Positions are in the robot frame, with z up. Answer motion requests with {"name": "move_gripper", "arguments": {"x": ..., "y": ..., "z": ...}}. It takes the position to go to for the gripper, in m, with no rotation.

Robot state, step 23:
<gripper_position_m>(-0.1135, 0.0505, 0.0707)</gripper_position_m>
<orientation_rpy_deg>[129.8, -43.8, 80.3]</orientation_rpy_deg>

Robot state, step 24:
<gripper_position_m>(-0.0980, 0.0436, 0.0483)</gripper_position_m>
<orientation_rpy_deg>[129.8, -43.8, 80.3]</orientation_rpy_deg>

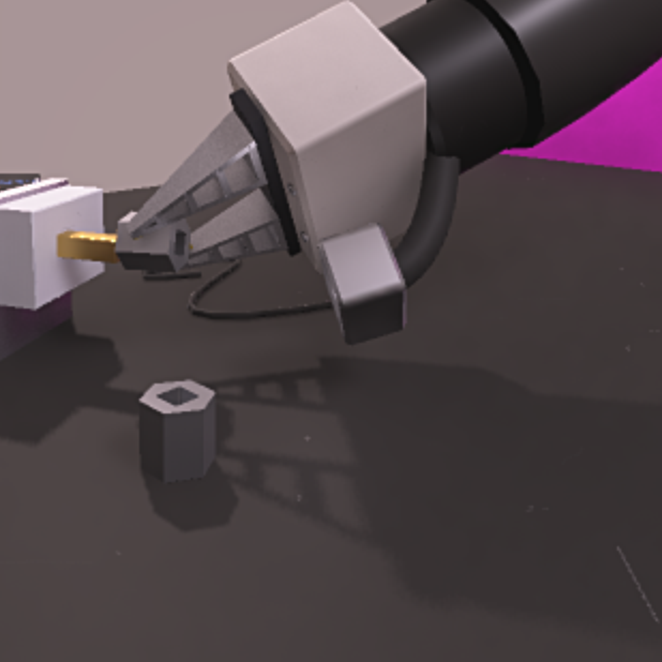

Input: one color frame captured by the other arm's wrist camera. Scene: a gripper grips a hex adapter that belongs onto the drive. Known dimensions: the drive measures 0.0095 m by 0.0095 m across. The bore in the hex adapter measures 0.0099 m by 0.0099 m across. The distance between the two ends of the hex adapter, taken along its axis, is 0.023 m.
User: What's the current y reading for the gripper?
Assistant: 0.0436 m
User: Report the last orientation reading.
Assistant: [129.8, -43.8, 80.3]
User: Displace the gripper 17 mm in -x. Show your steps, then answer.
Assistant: Now at (-0.0980, 0.0436, 0.0483)
Move by (-0.0170, 0.0000, 0.0000)
x: -0.0980 - 0.0170 = -0.1150
y: 0.0436 + 0.0000 = 0.0436
z: 0.0483 + 0.0000 = 0.0483
Answer: {"name": "move_gripper", "arguments": {"x": -0.1150, "y": 0.0436, "z": 0.0483}}
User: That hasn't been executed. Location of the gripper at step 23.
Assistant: (-0.1135, 0.0505, 0.0707)
